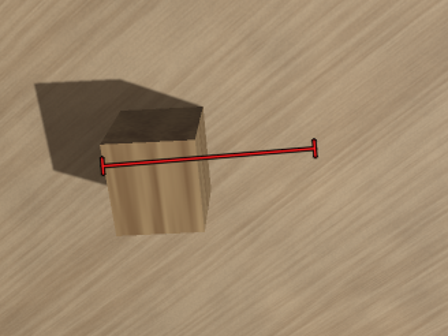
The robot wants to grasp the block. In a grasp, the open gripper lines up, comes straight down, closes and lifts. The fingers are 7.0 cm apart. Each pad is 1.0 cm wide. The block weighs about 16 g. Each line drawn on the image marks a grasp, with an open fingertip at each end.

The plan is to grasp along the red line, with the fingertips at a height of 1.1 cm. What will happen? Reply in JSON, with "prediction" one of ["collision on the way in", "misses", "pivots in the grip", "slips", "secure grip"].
{"prediction": "secure grip"}
